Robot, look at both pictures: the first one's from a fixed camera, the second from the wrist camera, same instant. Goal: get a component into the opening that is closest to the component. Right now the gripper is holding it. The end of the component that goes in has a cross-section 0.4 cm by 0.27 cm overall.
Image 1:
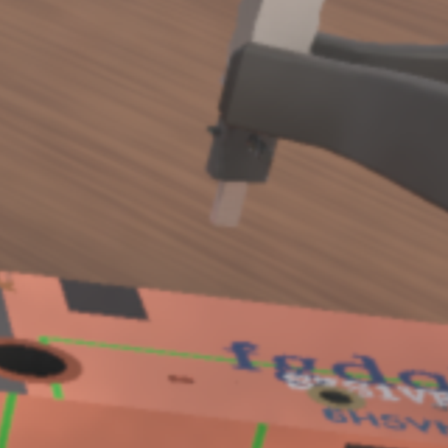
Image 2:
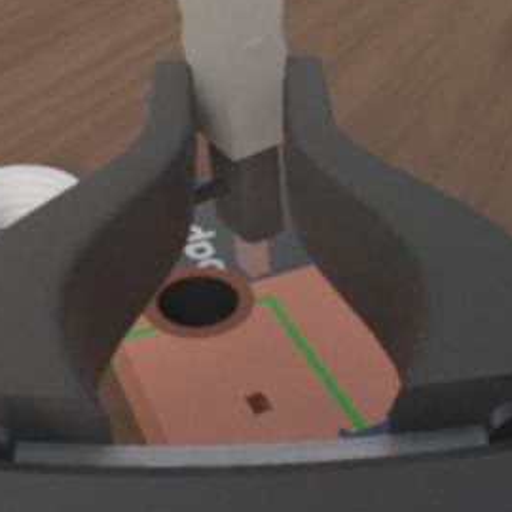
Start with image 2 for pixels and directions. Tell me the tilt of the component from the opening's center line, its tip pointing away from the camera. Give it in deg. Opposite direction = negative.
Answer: +1.0
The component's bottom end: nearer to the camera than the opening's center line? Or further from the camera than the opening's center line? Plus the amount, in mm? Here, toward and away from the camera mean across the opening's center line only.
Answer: nearer, 0.5 mm
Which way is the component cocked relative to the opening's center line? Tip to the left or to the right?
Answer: right
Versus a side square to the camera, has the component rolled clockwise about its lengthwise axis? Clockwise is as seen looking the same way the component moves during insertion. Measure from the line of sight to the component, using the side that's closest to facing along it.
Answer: no
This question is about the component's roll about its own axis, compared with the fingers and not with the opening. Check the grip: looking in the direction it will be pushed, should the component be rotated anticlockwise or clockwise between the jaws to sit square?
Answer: It should be rotated clockwise between the jaws.
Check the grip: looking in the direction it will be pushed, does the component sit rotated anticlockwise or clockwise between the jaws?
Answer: It sits rotated anticlockwise between the jaws.
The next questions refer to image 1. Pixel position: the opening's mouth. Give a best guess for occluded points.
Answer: (181, 379)
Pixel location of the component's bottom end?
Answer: (223, 223)
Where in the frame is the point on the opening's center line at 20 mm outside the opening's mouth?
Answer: (208, 270)
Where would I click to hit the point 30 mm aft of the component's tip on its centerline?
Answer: (269, 47)
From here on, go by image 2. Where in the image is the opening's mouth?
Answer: (258, 402)
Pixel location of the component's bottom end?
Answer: (253, 267)
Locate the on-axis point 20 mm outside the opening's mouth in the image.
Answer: (255, 310)
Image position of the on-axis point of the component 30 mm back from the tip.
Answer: (236, 80)
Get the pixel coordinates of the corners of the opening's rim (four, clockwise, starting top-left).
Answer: (244, 396), (261, 391), (273, 409), (254, 414)
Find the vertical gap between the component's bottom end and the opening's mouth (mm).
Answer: 28.5 mm
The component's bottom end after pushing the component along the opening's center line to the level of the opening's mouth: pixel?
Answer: (258, 404)
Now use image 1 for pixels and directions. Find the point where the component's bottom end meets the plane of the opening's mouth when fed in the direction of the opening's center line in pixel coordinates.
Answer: (183, 379)
